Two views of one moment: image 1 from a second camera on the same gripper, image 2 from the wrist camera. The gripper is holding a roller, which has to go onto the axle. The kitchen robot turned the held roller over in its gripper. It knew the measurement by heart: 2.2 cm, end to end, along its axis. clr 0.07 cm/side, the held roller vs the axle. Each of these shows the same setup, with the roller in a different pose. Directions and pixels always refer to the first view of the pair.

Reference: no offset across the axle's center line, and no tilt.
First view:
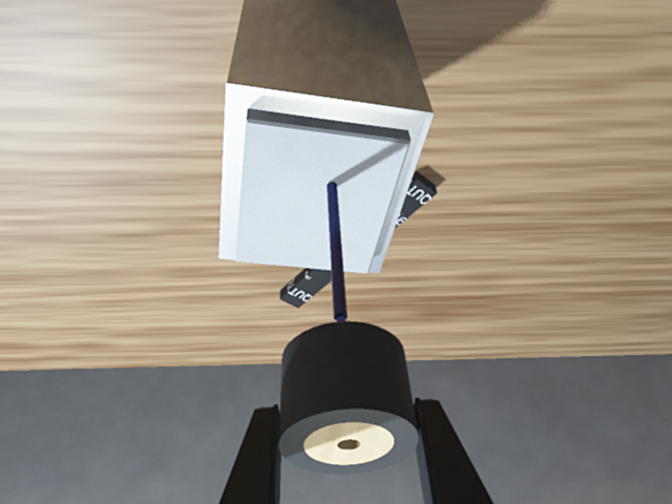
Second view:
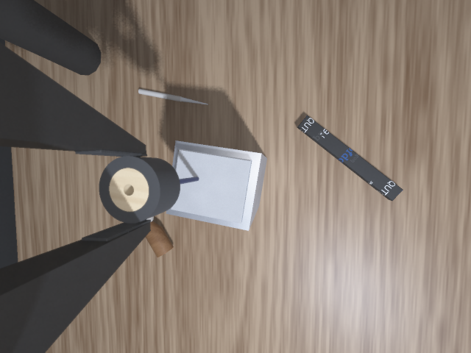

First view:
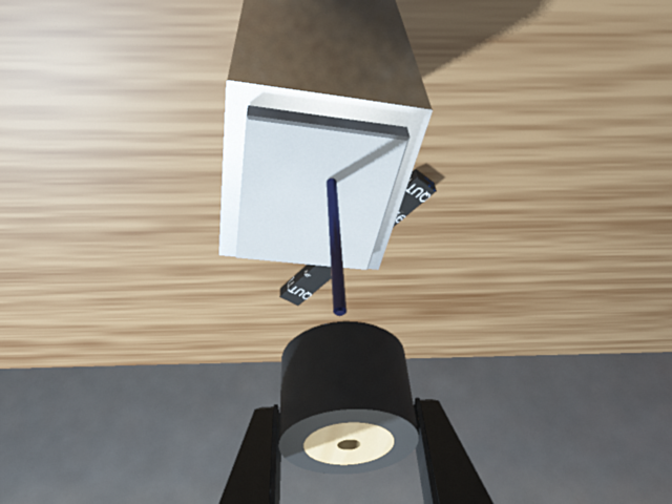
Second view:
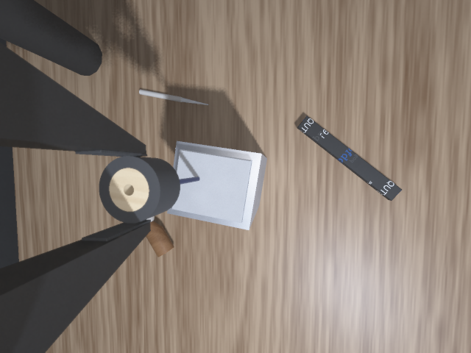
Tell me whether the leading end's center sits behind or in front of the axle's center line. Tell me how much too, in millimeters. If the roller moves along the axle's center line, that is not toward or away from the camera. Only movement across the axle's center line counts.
0 mm

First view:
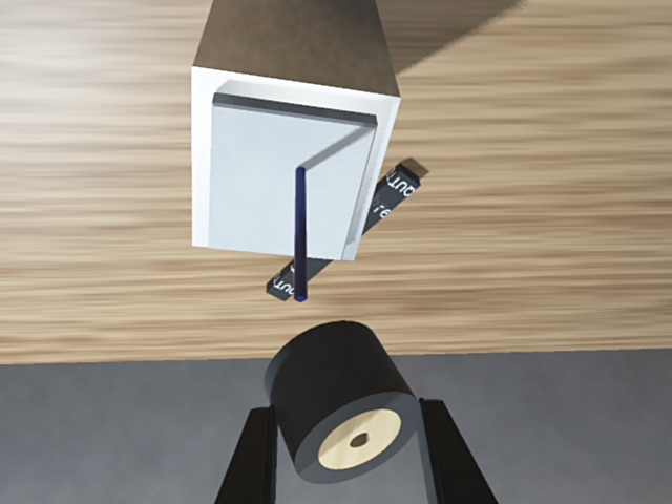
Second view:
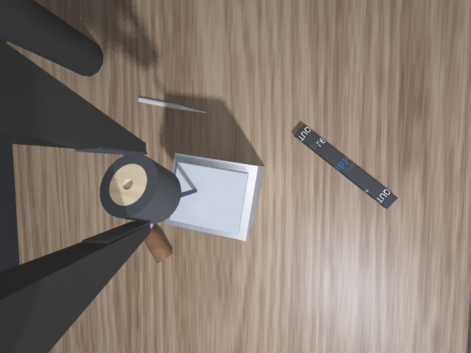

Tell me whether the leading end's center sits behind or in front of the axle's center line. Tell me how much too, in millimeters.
Behind, 4 mm

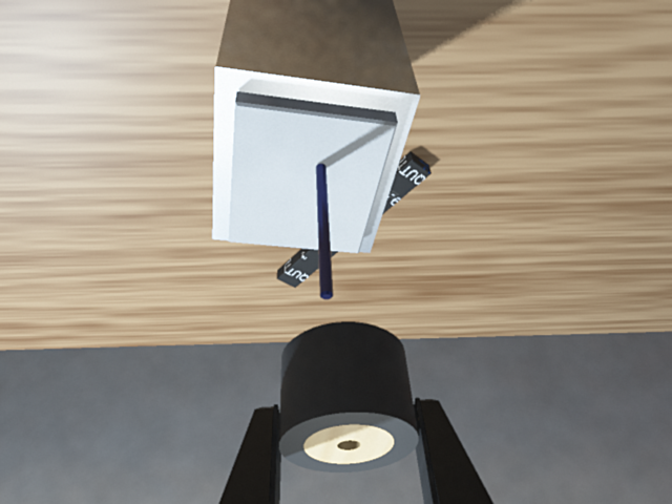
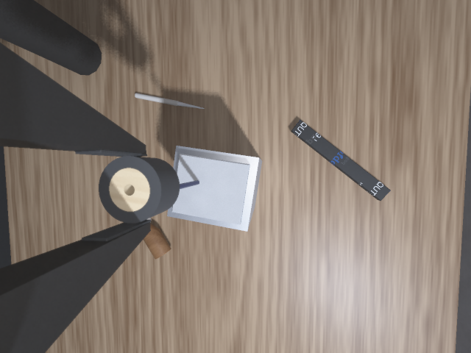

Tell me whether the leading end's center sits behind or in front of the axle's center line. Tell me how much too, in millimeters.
In front, 1 mm
